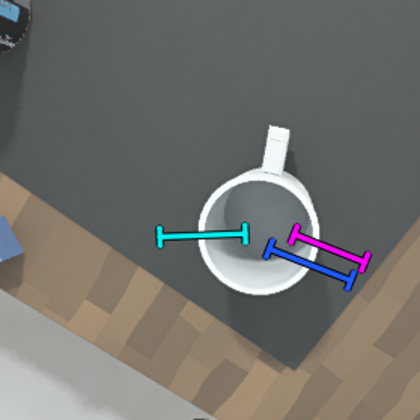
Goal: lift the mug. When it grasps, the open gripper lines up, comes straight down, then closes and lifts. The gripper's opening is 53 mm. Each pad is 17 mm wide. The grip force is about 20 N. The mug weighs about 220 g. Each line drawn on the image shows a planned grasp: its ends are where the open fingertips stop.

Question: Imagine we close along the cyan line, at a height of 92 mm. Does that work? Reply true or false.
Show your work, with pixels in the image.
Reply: Open fingertips: (159, 236) and (245, 233)
Way in: clear.
The fingers overlap it by 6 mm from their tips.
Width at the pads: 4 mm
Once gripped, the pads press on it about 5° from head-on.
Weight: about 220 g
Center of mass: (265, 214), 37 mm horizontally from the middle of where it's gripped
The pads can hold that.
Answer: true
